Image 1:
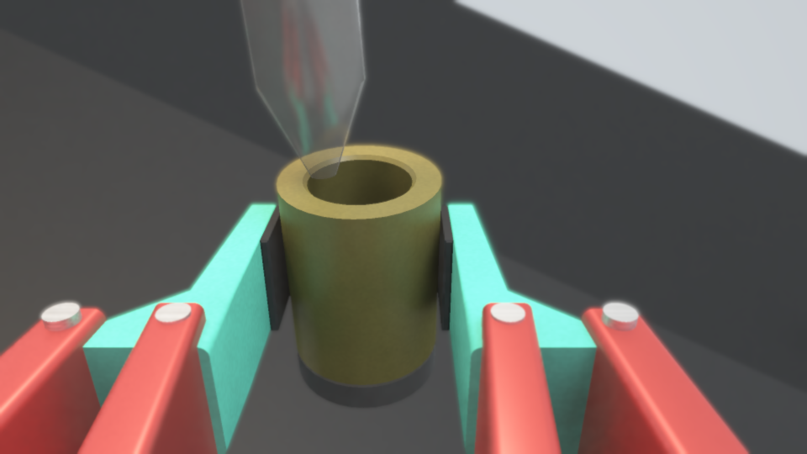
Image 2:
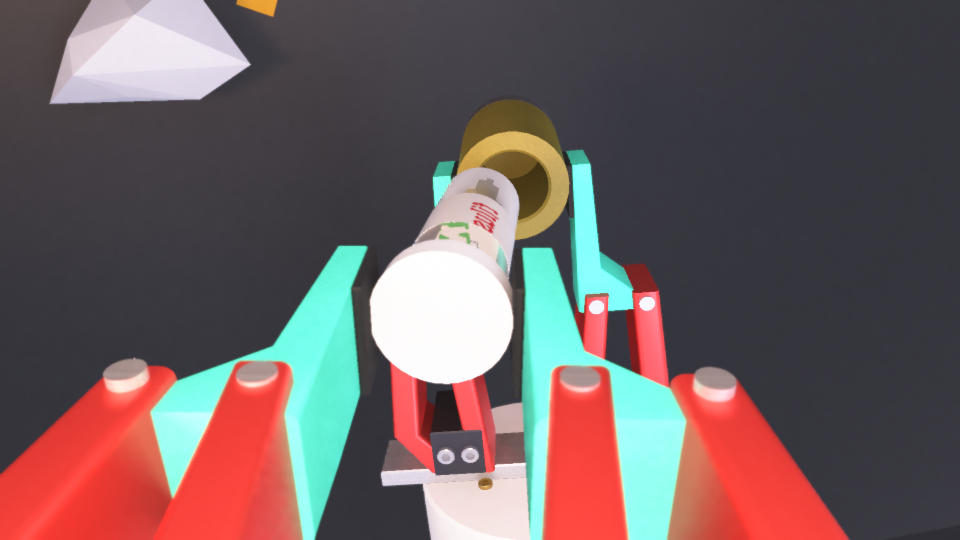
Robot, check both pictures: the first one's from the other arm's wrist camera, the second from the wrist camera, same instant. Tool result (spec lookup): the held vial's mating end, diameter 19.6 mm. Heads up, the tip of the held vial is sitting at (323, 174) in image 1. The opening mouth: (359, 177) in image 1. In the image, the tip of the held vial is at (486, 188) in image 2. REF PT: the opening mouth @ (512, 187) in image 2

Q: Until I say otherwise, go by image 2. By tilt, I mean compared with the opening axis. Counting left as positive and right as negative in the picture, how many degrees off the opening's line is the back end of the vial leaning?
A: 4°
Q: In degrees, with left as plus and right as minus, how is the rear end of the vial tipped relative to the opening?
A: +4°
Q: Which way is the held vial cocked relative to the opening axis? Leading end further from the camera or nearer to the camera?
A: further
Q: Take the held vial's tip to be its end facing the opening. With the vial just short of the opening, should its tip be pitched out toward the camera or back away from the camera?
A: Out toward the camera
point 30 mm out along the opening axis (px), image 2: (514, 229)
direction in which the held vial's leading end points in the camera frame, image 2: [0.10, -0.36, 0.93]
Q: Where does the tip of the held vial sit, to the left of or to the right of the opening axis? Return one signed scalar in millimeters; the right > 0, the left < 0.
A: -7.0
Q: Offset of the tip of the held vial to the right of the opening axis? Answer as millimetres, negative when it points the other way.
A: -7.0
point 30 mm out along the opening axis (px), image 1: (352, 14)
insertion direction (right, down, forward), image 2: [0.02, -0.44, 0.90]
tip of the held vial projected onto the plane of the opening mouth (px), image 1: (323, 176)
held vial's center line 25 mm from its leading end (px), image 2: (477, 214)
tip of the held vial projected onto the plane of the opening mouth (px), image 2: (486, 187)
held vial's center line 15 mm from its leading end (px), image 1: (313, 96)
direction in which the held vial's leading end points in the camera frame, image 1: [0.07, 0.90, 0.43]
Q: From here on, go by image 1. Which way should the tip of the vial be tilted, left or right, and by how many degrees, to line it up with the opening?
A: Left, 3 degrees
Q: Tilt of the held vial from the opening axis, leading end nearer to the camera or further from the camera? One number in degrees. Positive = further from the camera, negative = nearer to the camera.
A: -6
